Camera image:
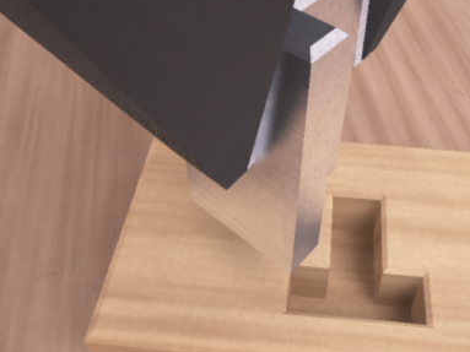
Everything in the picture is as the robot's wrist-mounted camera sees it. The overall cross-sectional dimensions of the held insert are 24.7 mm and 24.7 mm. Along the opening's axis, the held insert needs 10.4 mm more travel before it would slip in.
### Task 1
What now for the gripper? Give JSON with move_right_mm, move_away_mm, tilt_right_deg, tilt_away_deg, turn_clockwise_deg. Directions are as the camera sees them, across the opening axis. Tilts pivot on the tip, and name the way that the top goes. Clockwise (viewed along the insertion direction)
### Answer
{"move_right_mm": 16.0, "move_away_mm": -4.0, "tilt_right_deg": -2, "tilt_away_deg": -5, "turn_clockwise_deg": -34}
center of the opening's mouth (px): [356, 250]
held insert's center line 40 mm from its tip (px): [291, 28]
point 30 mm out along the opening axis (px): [373, 161]
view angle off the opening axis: 29 degrees
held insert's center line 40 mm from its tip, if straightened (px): [278, 42]
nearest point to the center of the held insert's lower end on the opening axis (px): [361, 223]
